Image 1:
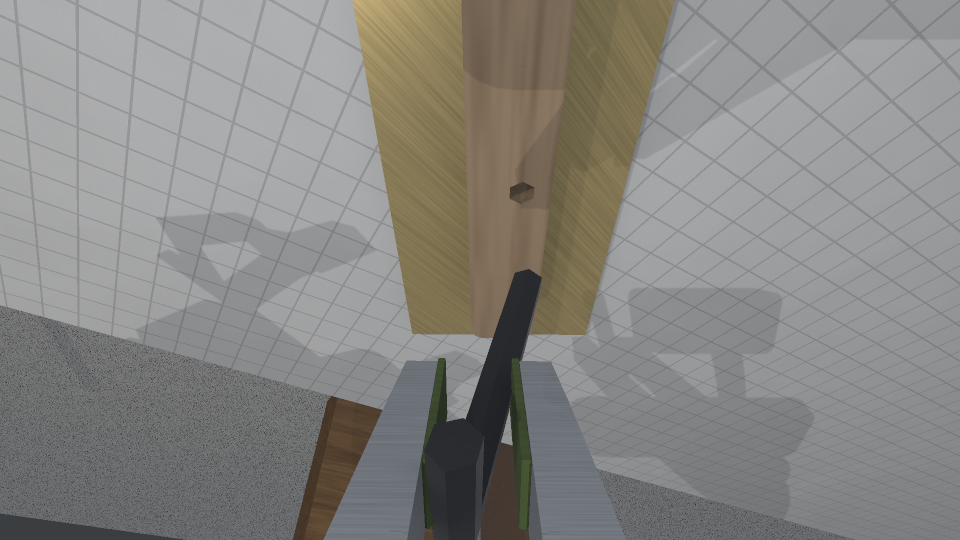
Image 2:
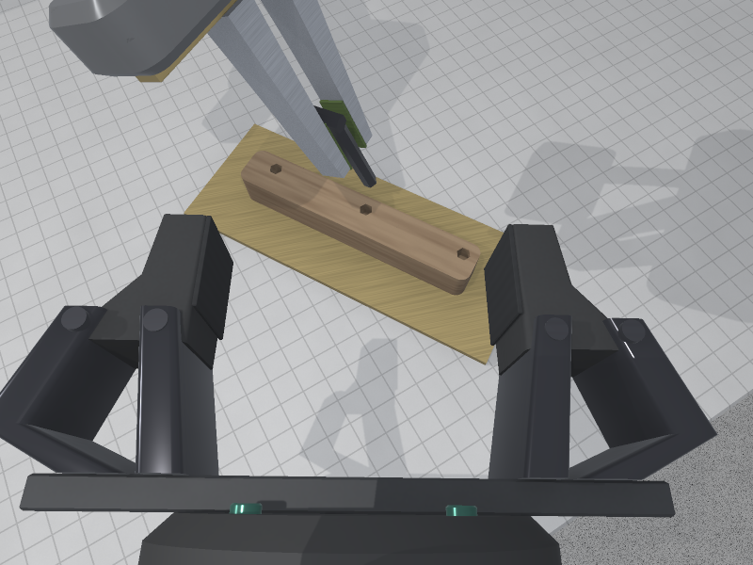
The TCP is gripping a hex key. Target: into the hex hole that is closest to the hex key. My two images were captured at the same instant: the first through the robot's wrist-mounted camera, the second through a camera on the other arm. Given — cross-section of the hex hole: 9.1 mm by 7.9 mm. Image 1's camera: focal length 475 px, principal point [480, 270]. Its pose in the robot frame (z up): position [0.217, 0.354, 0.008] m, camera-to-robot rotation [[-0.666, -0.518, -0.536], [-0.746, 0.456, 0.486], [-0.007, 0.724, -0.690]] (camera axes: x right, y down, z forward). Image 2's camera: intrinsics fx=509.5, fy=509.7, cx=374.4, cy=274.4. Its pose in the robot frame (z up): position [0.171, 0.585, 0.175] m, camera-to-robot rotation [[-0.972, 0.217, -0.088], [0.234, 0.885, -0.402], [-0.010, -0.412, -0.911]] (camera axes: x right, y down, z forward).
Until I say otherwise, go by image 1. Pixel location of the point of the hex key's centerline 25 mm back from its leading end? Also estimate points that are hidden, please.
[509, 343]
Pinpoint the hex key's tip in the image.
[528, 279]
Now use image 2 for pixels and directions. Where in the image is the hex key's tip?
[370, 181]
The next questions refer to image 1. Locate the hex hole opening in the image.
[521, 193]
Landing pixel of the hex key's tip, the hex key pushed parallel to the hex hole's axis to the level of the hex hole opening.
[521, 203]
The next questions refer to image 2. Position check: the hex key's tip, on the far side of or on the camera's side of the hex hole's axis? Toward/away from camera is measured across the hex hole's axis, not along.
camera's side
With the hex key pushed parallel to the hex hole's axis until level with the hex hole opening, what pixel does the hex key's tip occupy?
[371, 211]
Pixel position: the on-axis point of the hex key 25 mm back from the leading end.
[358, 162]
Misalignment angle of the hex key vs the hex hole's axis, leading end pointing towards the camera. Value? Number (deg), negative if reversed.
-9
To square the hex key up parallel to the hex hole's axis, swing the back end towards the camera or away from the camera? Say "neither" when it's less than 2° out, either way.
away
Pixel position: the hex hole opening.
[365, 209]
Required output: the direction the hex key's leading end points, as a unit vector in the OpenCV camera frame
[0.25, 0.25, 0.94]
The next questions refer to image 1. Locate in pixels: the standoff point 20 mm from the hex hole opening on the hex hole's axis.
[525, 234]
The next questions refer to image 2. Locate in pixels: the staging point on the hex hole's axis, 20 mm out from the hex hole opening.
[365, 192]
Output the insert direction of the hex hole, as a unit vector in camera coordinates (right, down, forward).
[0.01, 0.41, 0.91]
